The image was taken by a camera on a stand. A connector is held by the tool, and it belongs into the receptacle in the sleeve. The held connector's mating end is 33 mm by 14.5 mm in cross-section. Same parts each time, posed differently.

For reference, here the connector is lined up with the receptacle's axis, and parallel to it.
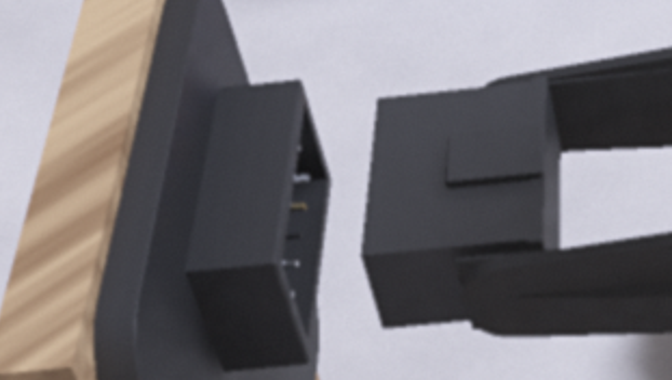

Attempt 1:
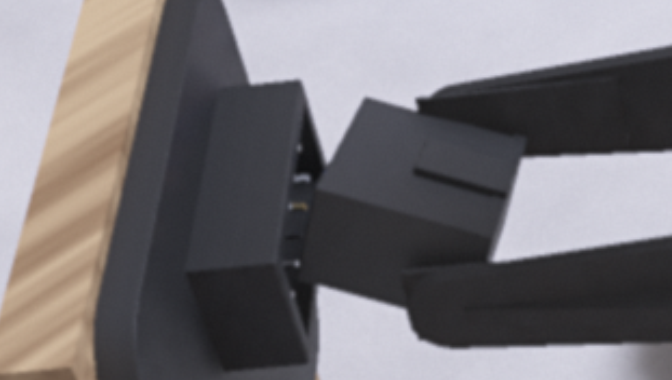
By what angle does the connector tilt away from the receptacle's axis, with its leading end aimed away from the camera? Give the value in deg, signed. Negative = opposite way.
-5
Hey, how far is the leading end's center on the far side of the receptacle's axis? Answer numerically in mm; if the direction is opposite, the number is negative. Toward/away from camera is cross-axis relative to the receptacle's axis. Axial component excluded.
1.5
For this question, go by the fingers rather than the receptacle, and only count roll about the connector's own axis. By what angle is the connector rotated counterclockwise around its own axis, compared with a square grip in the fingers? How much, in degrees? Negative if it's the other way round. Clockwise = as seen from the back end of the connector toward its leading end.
-16
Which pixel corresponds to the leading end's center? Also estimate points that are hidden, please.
(331, 184)

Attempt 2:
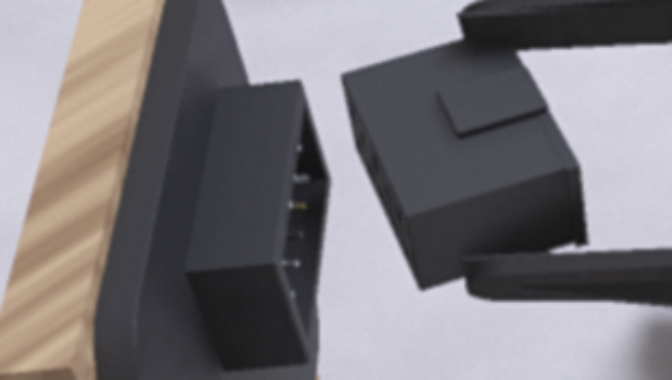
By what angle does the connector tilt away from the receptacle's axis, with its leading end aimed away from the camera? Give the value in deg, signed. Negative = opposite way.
-17
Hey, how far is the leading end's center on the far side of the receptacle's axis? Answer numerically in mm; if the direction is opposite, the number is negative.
-0.8
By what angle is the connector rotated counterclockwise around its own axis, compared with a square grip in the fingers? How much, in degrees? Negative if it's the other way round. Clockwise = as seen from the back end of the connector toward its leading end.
-29
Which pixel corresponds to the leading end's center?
(378, 181)

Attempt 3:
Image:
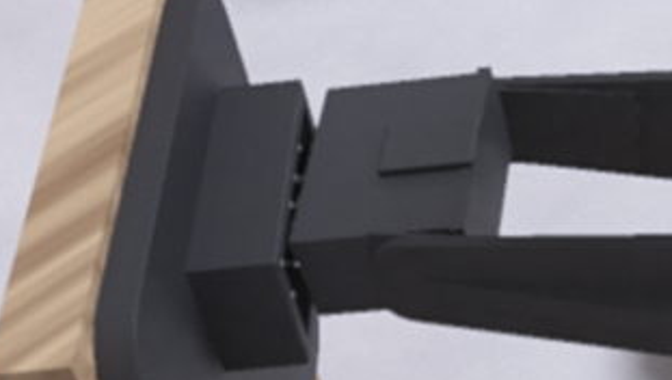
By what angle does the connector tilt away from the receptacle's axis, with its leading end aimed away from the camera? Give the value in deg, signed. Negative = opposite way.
5
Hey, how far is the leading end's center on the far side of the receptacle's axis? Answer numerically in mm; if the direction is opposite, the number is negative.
3.5
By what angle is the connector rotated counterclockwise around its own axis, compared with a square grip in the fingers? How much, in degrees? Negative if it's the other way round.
6
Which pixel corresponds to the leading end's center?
(321, 200)

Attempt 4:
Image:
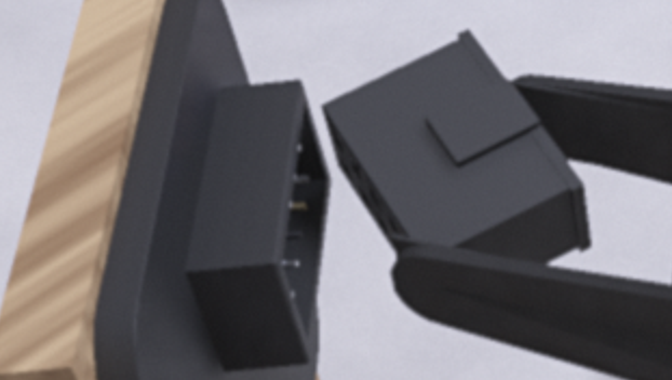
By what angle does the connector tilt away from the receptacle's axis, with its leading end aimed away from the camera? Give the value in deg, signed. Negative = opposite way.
-20
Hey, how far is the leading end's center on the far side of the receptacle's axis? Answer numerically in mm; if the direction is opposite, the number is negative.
3.0
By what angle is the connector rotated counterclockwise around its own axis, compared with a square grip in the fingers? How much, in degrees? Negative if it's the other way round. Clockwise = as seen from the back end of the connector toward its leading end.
14
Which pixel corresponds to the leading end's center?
(378, 211)

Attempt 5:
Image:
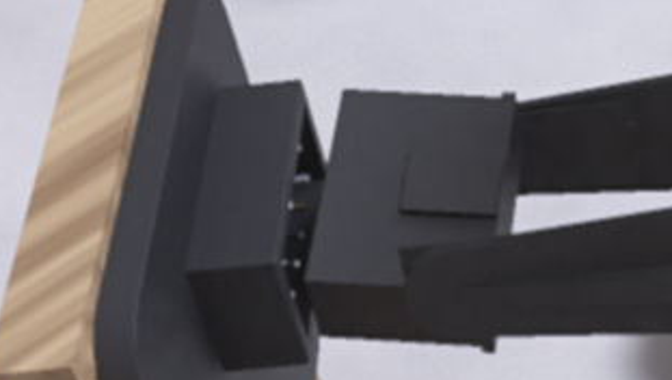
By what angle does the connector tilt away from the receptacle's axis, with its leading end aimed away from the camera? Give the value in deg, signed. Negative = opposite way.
0
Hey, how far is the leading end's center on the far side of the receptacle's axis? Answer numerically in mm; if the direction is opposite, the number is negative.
-2.6
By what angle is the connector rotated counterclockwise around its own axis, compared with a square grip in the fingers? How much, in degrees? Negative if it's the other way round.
25
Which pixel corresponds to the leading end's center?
(330, 212)

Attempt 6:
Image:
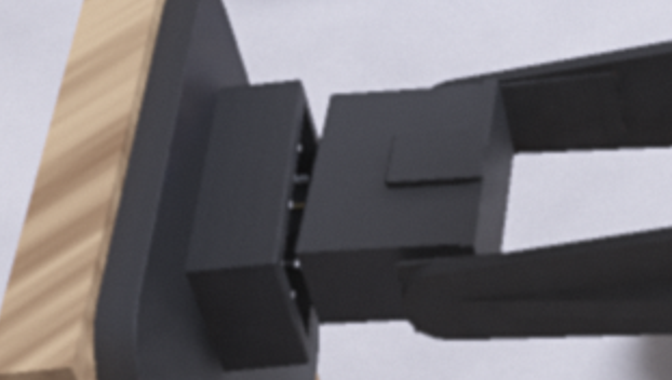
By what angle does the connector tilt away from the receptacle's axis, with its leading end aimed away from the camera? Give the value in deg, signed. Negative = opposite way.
3
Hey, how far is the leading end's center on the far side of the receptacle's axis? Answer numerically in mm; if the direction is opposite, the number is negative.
1.7
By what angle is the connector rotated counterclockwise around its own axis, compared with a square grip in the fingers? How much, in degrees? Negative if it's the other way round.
0
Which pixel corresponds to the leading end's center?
(323, 207)

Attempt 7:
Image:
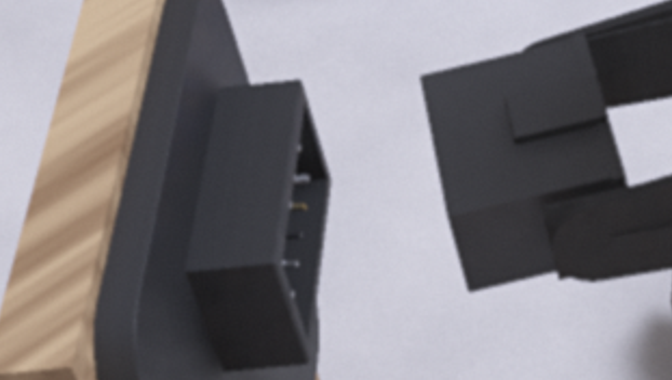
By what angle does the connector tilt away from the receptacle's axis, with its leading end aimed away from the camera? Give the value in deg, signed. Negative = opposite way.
-7
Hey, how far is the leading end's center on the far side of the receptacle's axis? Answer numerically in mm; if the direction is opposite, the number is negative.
4.1
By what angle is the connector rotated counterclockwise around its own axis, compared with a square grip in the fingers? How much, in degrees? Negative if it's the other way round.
0
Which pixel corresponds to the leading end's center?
(442, 182)
